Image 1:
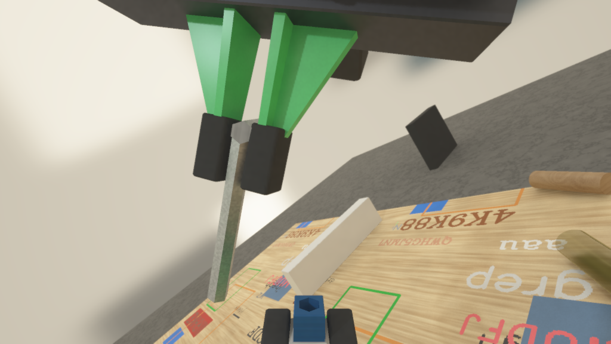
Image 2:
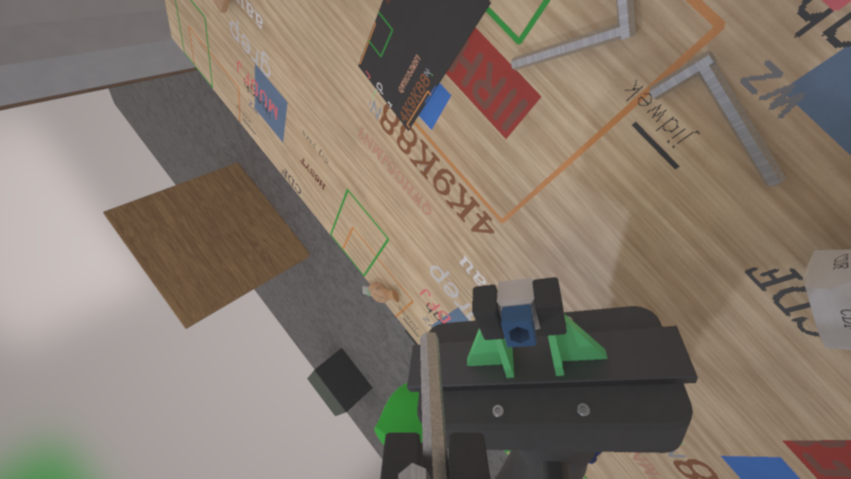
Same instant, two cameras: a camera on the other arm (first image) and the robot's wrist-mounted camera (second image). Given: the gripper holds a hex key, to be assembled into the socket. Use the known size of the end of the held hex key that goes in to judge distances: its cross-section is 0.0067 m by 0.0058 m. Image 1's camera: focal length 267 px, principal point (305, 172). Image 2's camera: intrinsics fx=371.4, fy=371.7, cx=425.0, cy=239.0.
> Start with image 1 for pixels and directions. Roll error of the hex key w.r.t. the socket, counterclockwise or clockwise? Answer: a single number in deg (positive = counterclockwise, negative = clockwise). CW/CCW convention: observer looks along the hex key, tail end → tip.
0
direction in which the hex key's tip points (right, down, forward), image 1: [-0.21, 0.95, 0.22]
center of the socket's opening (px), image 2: (519, 335)
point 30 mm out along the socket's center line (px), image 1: (309, 216)
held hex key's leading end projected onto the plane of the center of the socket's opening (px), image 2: (429, 335)
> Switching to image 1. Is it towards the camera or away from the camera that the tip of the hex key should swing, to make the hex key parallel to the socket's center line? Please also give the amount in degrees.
8 deg towards
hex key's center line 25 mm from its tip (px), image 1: (228, 230)
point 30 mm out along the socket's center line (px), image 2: (520, 412)
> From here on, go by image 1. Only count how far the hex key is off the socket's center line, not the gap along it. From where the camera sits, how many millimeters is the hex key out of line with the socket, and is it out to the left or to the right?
30.4 mm, to the left
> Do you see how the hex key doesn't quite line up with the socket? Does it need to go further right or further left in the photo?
It needs to go further right.
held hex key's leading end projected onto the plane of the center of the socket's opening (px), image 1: (217, 299)
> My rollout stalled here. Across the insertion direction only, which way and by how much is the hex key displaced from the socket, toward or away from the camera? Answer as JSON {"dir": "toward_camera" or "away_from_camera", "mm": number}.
{"dir": "away_from_camera", "mm": 8.2}
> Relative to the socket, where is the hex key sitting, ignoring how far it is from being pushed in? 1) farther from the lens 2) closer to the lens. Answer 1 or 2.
1
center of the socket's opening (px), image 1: (309, 304)
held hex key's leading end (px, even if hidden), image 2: (429, 337)
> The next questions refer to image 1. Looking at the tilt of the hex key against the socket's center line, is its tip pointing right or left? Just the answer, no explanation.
left
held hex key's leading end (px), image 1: (217, 297)
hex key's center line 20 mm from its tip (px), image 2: (431, 384)
